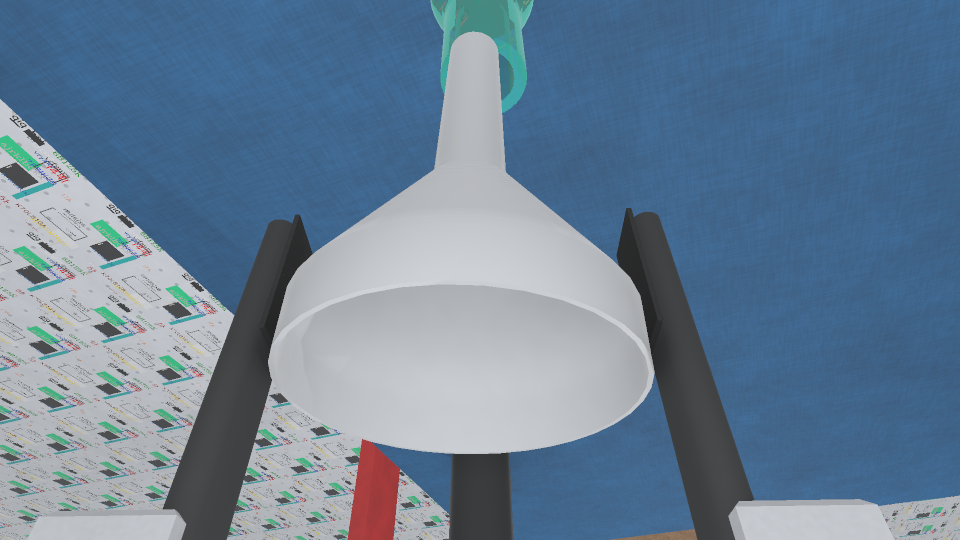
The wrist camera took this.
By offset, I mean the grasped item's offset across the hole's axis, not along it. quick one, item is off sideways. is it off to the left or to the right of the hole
to the left

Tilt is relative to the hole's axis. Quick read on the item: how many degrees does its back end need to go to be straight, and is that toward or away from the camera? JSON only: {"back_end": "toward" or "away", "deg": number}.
{"back_end": "toward", "deg": 6}

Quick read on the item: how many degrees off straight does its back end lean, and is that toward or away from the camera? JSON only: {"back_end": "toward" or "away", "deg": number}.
{"back_end": "away", "deg": 6}

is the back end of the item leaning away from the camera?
yes

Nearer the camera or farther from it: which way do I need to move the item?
Farther from it.

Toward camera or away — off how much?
7.5 mm toward the camera.
